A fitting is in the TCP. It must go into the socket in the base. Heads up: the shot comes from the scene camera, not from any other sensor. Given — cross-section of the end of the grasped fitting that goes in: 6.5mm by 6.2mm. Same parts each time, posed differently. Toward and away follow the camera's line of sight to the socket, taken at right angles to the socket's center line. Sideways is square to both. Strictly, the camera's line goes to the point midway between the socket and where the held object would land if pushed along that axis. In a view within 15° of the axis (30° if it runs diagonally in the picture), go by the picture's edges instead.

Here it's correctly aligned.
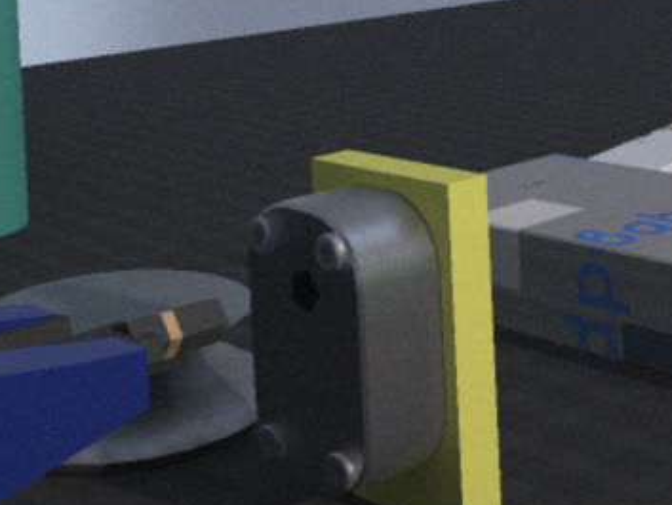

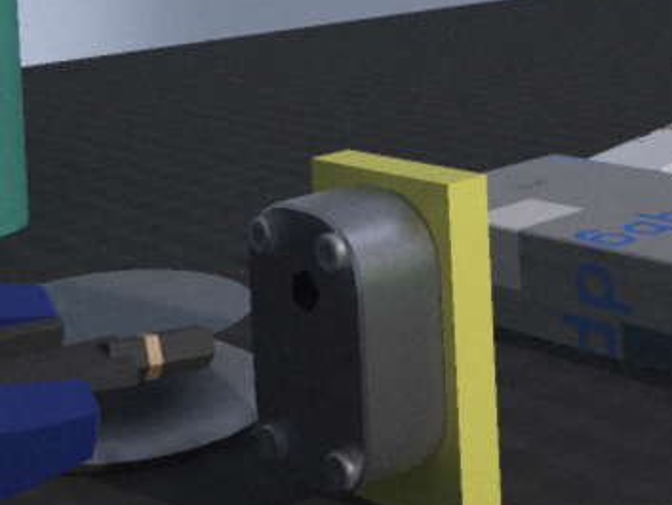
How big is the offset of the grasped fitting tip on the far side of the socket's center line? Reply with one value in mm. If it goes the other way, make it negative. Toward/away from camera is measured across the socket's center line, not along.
9
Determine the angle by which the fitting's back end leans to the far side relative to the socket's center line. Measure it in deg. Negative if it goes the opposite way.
14
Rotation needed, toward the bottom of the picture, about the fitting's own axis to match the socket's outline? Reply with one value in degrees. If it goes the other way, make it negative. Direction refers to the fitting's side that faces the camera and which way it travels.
-7
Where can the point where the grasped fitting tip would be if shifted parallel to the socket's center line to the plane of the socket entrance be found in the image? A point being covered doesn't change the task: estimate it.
(278, 321)
